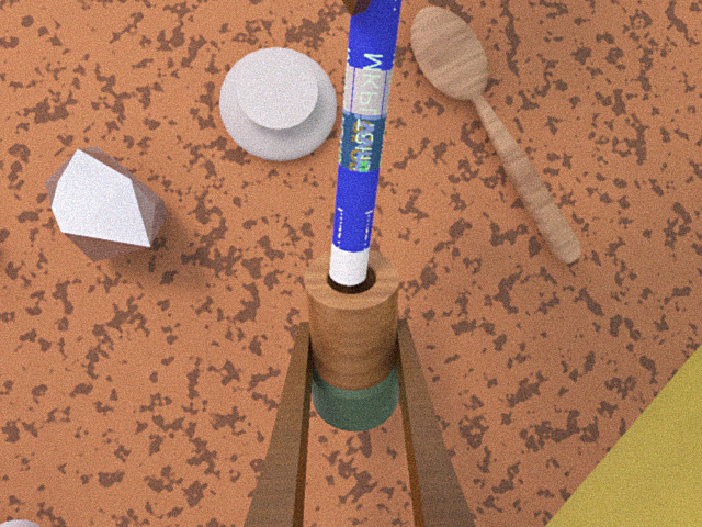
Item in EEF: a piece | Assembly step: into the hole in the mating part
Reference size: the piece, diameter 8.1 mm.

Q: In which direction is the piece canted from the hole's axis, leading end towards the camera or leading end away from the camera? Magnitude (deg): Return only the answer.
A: Towards, 6°

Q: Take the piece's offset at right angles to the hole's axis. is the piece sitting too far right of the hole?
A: no

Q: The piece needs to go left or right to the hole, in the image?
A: Right

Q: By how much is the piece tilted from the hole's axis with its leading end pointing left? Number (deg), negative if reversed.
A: 7

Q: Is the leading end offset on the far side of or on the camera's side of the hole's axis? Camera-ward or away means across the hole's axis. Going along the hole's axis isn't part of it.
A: Camera's side

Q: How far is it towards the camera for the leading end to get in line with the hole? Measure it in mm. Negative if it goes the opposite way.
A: -1.4

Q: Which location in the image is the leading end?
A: [347, 277]

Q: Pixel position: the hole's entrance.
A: [351, 276]

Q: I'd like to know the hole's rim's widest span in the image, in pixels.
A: 49 px

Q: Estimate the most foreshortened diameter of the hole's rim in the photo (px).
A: 32 px

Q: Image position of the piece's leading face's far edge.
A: [347, 270]

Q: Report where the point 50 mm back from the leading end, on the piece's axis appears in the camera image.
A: [373, 31]

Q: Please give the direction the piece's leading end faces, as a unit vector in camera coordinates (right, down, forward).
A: [-0.09, 0.84, 0.54]

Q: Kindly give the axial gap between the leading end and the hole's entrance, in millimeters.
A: 0.9 mm

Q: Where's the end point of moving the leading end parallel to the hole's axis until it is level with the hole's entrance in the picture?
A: [347, 280]
